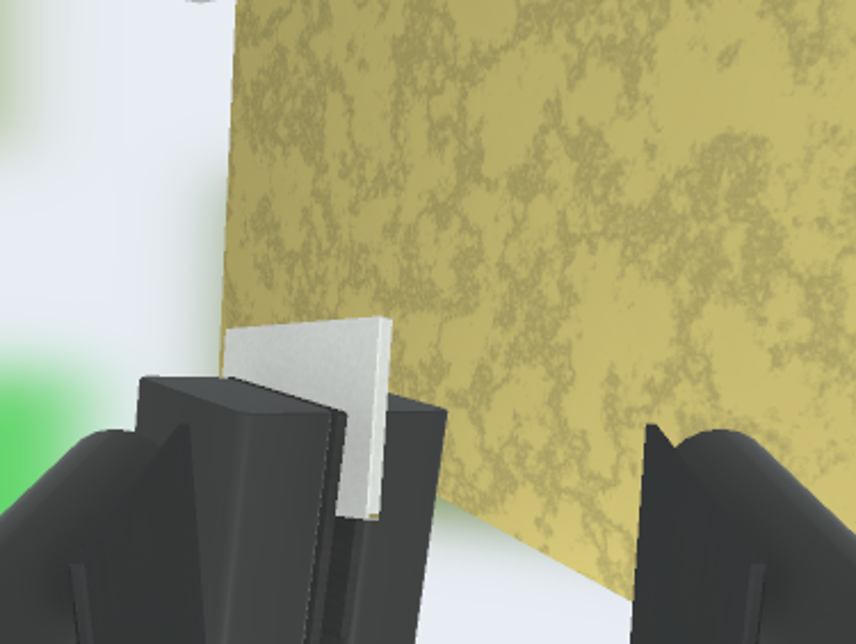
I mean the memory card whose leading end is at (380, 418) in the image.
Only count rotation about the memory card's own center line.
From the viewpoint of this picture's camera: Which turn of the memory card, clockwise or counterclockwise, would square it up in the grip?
counterclockwise
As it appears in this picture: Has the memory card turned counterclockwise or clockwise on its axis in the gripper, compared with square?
clockwise
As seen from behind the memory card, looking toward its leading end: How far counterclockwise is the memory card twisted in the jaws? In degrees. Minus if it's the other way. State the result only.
6
